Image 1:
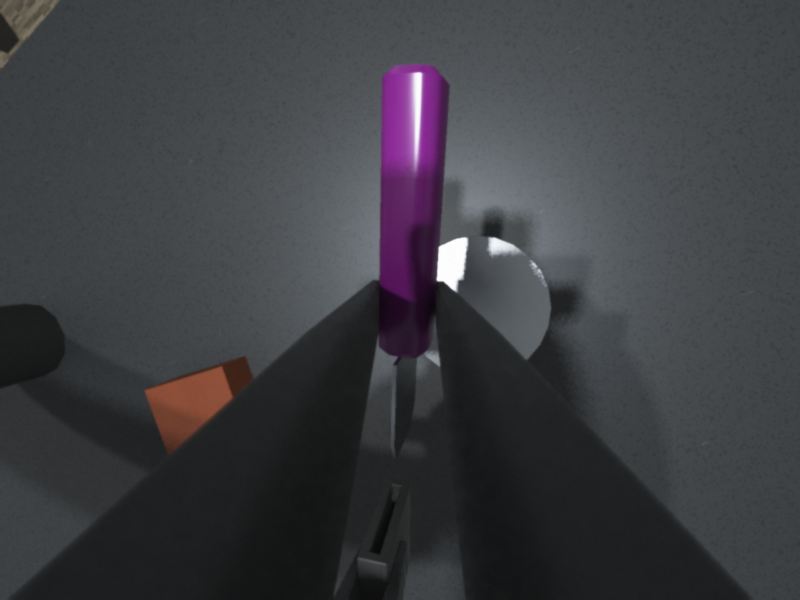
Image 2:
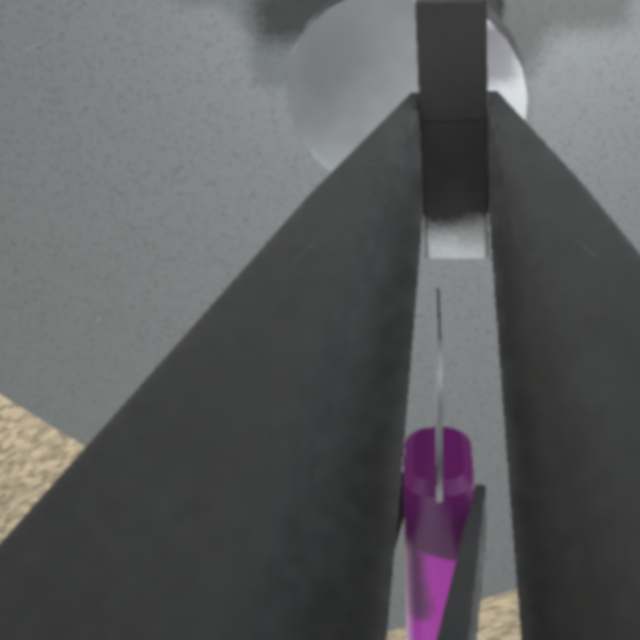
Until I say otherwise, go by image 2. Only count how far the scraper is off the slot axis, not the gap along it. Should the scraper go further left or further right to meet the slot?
right
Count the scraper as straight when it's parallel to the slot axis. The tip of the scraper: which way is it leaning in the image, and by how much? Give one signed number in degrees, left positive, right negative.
-2°
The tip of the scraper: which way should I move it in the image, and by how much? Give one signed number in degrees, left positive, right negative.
2°
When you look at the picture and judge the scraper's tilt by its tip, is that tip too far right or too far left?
The tip is too far right.
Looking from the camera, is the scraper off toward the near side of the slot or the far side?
Far side
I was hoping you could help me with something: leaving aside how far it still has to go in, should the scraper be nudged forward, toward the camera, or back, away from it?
forward
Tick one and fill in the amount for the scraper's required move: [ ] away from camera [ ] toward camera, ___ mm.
Toward camera, 7 mm
